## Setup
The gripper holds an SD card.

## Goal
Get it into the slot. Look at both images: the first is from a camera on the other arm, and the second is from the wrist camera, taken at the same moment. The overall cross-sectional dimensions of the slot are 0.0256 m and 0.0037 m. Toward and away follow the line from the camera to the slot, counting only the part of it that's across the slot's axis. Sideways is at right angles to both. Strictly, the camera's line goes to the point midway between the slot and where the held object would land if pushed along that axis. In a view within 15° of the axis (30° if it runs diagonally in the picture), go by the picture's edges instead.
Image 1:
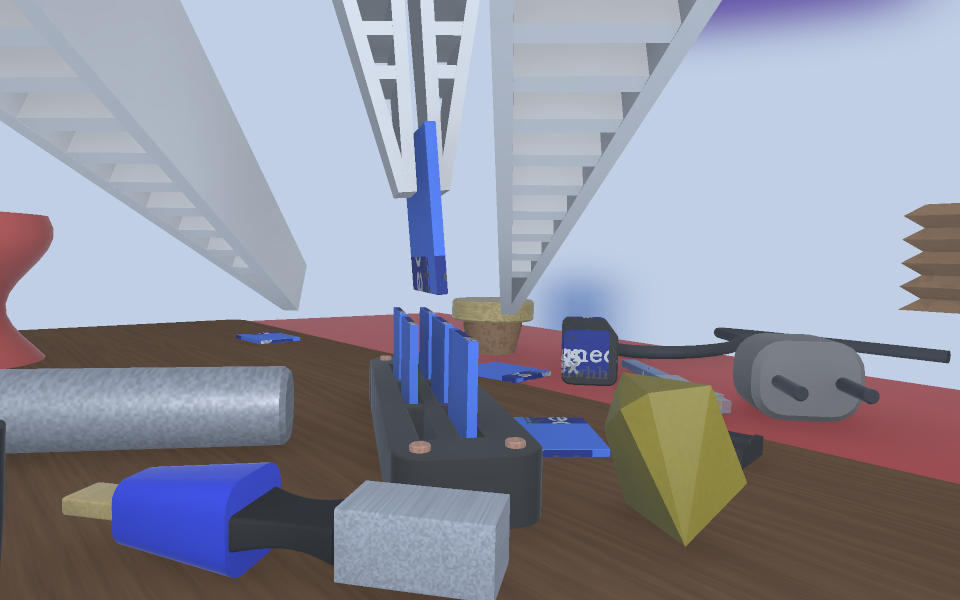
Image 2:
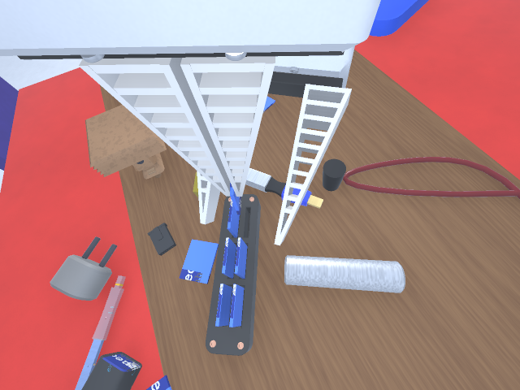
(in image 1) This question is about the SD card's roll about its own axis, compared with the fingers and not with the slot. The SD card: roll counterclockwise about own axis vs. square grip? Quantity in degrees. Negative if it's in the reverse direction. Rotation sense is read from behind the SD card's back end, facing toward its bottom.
4

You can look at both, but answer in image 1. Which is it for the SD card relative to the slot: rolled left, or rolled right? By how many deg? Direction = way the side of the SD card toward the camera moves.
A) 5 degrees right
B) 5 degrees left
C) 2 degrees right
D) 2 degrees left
A

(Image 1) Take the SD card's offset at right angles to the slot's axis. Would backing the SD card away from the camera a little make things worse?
No

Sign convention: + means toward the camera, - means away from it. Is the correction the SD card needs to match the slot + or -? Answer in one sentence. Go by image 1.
The correction is -.

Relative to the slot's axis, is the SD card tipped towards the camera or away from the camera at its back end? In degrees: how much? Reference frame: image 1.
0 degrees

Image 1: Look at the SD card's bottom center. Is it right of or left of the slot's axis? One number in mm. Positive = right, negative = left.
1.1

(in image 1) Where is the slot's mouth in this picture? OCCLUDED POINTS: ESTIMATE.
[422, 421]

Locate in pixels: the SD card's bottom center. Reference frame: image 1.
[429, 292]

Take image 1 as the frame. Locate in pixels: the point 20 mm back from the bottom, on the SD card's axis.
[422, 193]

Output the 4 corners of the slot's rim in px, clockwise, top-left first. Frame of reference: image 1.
[408, 408], [423, 407], [439, 438], [420, 439]

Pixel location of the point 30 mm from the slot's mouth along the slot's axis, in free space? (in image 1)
[424, 284]

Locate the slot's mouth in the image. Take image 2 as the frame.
[246, 222]

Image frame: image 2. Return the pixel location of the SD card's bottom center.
[239, 199]

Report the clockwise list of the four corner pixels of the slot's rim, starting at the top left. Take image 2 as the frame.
[245, 207], [250, 207], [247, 237], [243, 237]

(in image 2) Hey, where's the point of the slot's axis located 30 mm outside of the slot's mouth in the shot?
[238, 207]

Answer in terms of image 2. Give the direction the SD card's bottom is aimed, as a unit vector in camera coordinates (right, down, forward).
[0.04, 0.45, 0.89]

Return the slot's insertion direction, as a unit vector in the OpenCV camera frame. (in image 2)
[0.13, 0.46, 0.88]

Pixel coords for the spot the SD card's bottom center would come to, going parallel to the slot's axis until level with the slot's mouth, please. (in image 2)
[247, 214]

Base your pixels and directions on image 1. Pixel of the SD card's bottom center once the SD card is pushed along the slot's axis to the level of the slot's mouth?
[427, 430]

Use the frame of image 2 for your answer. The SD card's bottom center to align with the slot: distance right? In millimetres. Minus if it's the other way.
-3.1

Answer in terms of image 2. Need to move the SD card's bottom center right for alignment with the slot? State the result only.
no
